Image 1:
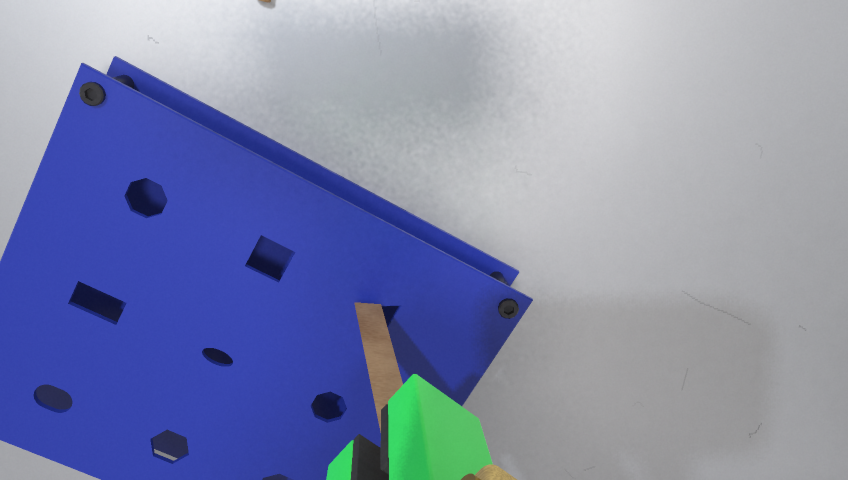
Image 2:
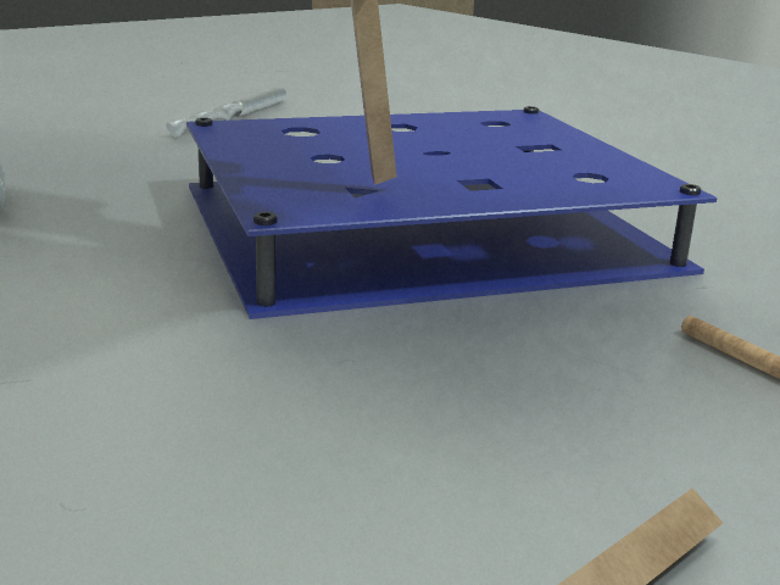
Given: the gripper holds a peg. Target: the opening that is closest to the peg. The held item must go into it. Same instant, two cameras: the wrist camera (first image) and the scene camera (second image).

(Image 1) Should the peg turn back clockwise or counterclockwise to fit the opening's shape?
counterclockwise
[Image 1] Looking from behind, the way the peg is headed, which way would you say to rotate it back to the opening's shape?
Counterclockwise.
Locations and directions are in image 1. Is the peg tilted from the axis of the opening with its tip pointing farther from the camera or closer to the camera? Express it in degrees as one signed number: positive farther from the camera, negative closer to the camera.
-3.7
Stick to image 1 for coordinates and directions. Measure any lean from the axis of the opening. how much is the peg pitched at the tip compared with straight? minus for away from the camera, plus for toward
+3.7°
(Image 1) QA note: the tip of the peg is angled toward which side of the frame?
Left
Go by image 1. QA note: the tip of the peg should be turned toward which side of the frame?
Right
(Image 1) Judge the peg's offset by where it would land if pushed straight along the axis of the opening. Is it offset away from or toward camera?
Toward
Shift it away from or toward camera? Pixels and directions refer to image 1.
Away
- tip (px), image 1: (366, 310)
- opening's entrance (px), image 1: (384, 315)
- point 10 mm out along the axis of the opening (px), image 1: (384, 330)
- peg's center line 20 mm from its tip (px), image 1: (375, 347)
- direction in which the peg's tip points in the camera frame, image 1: [-0.19, -0.39, 0.90]
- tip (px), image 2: (381, 179)
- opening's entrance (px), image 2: (359, 191)
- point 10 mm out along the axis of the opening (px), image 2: (360, 157)
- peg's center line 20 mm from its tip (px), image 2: (373, 109)
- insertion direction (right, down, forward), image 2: [-0.04, 0.92, 0.39]
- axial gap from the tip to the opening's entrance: 3.4 mm
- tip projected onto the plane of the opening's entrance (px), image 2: (380, 191)
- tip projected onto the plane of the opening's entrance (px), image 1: (366, 305)
